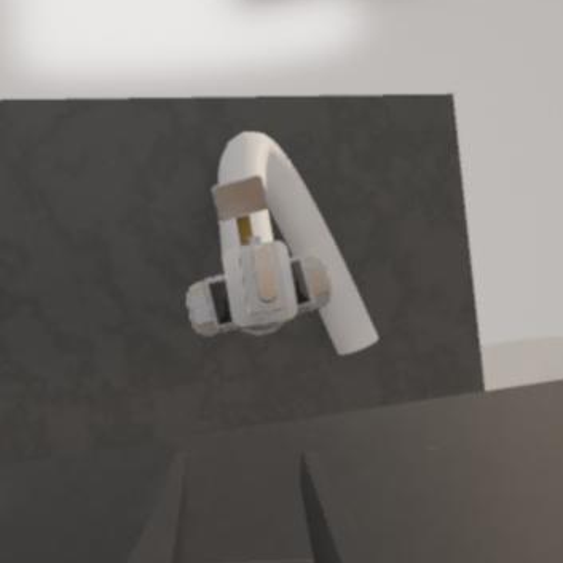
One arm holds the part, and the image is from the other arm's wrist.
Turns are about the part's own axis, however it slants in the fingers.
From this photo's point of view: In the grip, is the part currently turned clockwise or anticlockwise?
Clockwise
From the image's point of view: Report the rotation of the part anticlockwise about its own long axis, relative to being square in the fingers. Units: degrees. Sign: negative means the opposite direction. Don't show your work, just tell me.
-5
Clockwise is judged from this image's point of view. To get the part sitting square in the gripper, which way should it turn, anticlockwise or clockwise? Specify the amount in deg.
5 degrees anticlockwise
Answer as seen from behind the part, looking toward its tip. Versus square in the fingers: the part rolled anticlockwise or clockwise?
Anticlockwise
